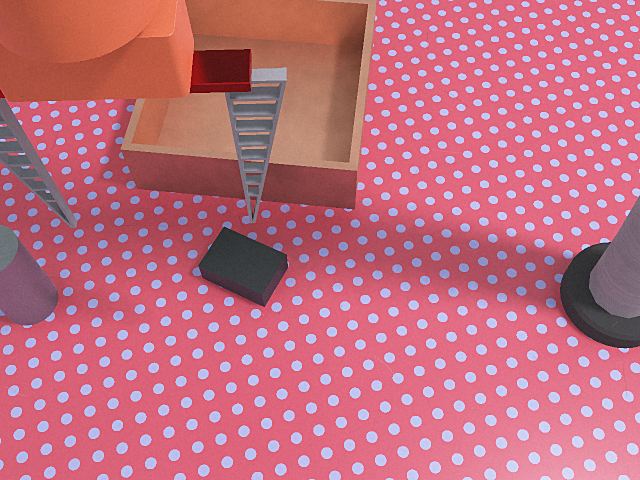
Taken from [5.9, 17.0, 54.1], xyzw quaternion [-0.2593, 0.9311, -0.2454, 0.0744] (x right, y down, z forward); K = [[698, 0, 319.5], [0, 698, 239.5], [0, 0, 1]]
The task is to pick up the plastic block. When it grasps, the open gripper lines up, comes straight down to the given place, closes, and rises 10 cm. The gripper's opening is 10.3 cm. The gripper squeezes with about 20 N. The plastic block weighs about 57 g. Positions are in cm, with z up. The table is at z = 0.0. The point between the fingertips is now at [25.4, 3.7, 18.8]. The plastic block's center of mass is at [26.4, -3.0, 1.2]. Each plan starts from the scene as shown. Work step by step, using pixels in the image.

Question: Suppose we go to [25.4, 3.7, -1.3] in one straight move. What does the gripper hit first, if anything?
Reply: Path of the gripper's tip: [163, 222] to [212, 345]
Height above the table: 18.8 cm to -1.3 cm
After 18.9 cm, a finger hits the table at [276, 335].
Answer: The table

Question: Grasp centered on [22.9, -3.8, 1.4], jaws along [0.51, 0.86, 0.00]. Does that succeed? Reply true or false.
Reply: Open fingertips: [227, 302] and [336, 251]
Their height above the table: 1.4 cm
Way in: clear.
The fingers overlap it by 1.0 cm from their tips.
They meet a corner or a slope.
That's too steep for friction to hold.
Answer: false

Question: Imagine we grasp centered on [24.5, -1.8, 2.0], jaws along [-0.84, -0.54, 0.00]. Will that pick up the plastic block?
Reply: Open fingertips: [191, 284] and [315, 281]
Their height above the table: 2.0 cm
Way in: clear.
The fingers overlap it by 0.5 cm from their tips.
They meet a corner or a slope.
That's too steep for friction to hold.
Answer: No

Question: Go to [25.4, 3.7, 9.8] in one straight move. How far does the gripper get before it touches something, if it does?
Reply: Path of the gripper's tip: [163, 222] to [189, 288]
Height above the table: 18.8 cm to 9.8 cm
Nothing is in the way.
Answer: All the way

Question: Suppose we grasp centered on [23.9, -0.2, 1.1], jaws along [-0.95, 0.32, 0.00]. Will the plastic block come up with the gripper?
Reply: Open fingertips: [212, 264] and [288, 350]
Their height above the table: 1.1 cm
Way in: a finger hits the plastic block at [210, 253].
Answer: No

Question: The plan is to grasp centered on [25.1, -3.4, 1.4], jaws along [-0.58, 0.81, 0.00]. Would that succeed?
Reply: Open fingertips: [256, 217] and [260, 324]
Their height above the table: 1.4 cm
Way in: clear.
The fingers overlap it by 1.0 cm from their tips.
Width at the pads: 5.0 cm
Once gripped, the pads press on it about 30° from head-on.
Weight: about 57 g
Center of mass: [244, 266], 1.5 cm horizontally from the middle of where it's gripped
The pads can hold that.
Answer: Yes

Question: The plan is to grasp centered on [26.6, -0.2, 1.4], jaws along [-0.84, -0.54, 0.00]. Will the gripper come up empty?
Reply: Open fingertips: [161, 290] and [284, 287]
Their height above the table: 1.4 cm
Way in: clear.
The fingers overlap it by 1.1 cm from their tips.
They meet a corner or a slope.
That's too steep for friction to hold.
Answer: Yes.

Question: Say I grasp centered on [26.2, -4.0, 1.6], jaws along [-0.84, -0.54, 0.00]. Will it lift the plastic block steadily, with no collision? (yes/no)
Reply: Open fingertips: [192, 257] and [312, 254]
Their height above the table: 1.6 cm
Way in: clear.
The fingers overlap it by 0.8 cm from their tips.
They meet a corner or a slope.
That's too steep for friction to hold.
Answer: no
